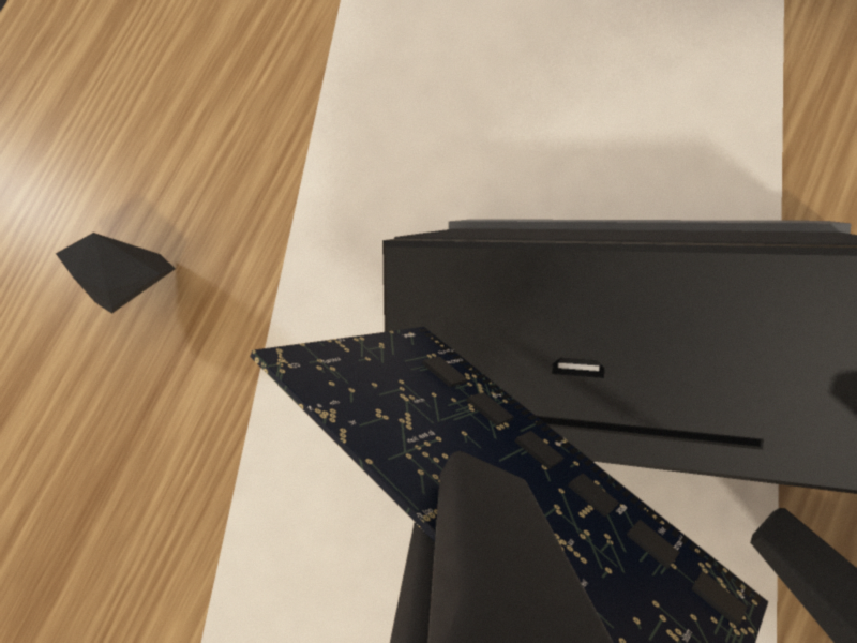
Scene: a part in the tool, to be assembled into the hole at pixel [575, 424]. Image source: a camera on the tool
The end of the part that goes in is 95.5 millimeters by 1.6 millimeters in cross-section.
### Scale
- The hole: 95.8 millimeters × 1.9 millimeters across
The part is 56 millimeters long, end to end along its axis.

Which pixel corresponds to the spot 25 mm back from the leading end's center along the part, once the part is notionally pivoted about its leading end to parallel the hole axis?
(553, 492)
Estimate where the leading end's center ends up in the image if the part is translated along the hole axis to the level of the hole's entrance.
(586, 397)
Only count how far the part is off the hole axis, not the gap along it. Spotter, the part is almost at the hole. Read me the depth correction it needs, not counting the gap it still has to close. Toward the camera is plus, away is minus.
-8.7 mm
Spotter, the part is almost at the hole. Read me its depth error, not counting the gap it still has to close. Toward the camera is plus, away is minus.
+8.7 mm
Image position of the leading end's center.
(569, 446)
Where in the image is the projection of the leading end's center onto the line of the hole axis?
(556, 478)
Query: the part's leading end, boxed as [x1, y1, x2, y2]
[428, 331, 757, 597]
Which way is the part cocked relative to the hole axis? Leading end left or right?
right
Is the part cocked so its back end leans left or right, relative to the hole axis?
left
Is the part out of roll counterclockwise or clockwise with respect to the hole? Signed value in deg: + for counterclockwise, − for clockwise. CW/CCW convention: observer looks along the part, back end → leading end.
-29
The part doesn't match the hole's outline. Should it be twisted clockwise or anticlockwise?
anticlockwise
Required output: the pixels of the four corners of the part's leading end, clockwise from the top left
(430, 331), (757, 591), (752, 597), (428, 336)
